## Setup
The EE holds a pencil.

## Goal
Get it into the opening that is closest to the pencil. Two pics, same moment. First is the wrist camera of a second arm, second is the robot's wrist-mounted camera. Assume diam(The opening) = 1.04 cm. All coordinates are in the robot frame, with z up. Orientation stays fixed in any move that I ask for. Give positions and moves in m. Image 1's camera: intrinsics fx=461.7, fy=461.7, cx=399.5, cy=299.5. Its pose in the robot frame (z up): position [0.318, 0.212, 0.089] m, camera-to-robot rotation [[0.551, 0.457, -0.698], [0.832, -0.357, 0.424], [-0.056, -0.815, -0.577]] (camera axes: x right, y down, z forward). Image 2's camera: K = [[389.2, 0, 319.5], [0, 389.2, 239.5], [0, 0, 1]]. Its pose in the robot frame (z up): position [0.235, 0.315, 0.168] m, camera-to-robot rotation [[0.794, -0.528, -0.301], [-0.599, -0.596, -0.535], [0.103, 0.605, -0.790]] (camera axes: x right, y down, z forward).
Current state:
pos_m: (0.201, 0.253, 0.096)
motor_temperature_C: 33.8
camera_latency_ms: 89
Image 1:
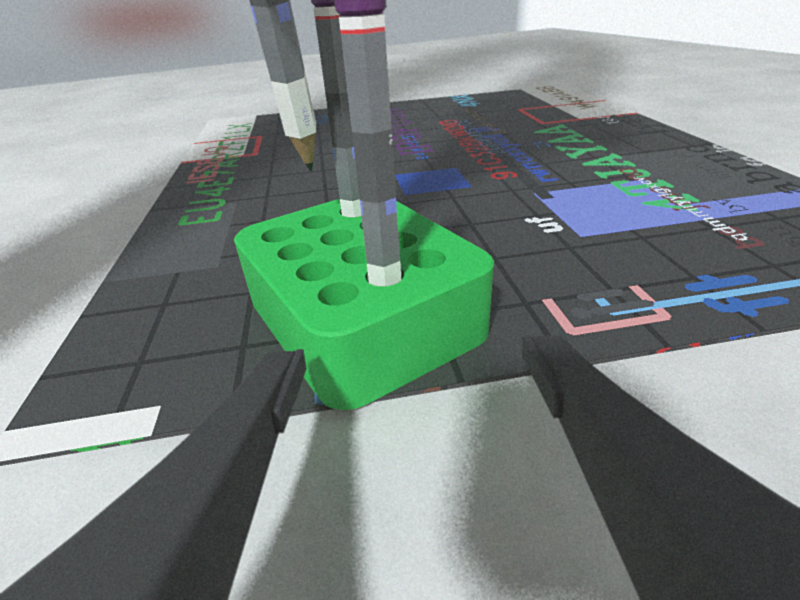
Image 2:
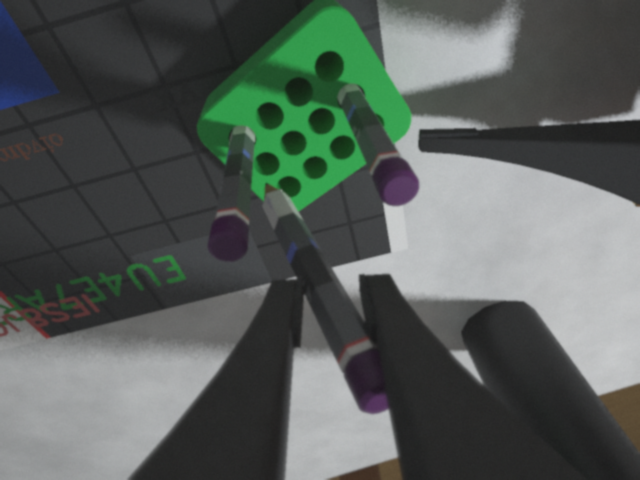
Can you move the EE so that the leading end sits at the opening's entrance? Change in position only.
(0.000, -0.001, -0.017)
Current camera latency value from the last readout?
89 ms
